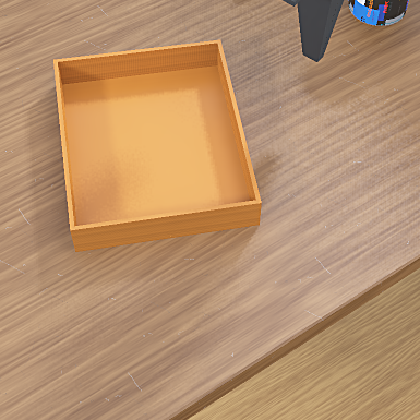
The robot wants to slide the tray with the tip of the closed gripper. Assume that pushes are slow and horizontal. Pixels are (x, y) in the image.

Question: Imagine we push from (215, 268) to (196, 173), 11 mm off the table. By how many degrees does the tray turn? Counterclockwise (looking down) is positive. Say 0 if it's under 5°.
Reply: 12
